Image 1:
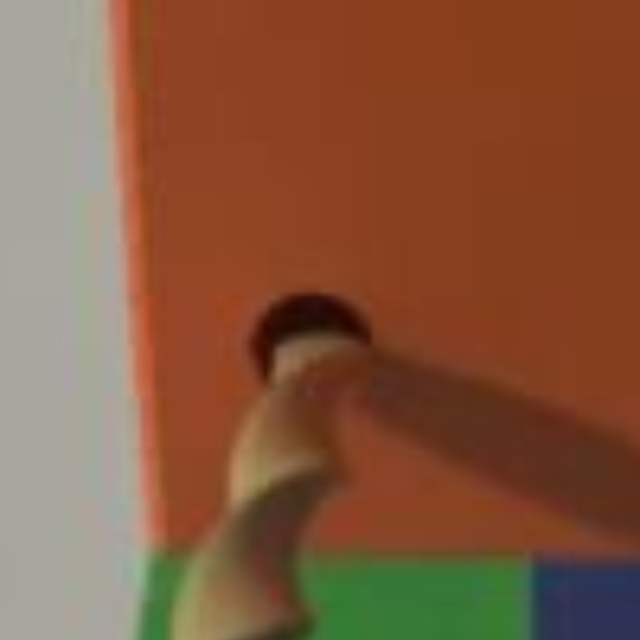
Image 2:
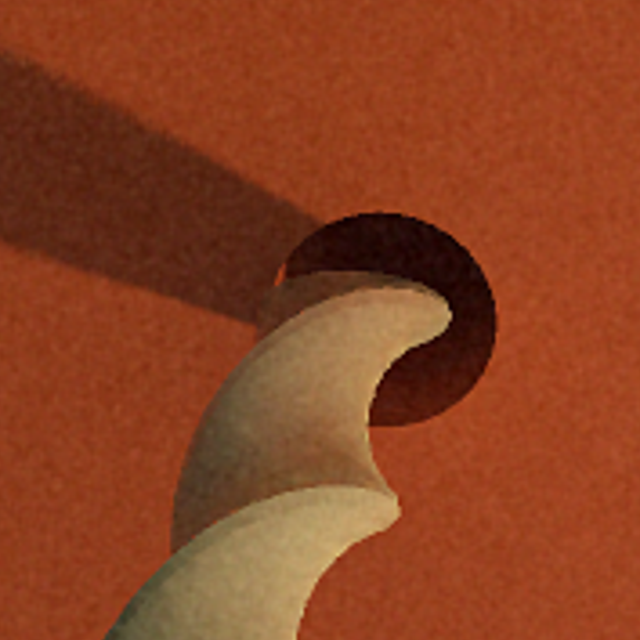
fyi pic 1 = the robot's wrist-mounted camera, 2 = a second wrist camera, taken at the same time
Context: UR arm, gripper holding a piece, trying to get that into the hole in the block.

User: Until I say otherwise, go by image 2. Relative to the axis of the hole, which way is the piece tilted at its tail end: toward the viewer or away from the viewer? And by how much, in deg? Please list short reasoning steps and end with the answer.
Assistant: Leading end at (354, 311)
20 mm back along its center line: (279, 519)
If it were straight, that would be at (279, 519)
The difference has a component of 0.0 px away from the viewer
At about 28.27 px/mm, that's 0.0 / 28.27 = 0.0 mm
Its tail end leans asin(0.0 / 20) = 0° that way
=> 0°
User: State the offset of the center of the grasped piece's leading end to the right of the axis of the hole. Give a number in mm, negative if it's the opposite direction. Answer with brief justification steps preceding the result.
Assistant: Leading end at (354, 311), hole at (382, 320)
Gap along the axis ≈ 0.2 mm
Pushed straight in, it lands at (355, 310)
Its miss has a component of 29.3 px to the left
Scale that way ≈ 26.29 px/mm
Offset = 29.3 / 26.29 = 1.1 mm
=> -1.1
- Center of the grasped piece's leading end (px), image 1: (328, 358)
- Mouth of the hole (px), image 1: (313, 352)
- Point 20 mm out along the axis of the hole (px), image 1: (271, 476)
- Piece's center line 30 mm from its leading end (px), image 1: (264, 561)
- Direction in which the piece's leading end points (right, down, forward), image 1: [0.00, -0.29, 0.96]
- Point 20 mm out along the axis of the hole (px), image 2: (312, 529)
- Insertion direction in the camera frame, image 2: [0.00, -0.27, 0.96]
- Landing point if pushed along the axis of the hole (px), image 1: (328, 357)
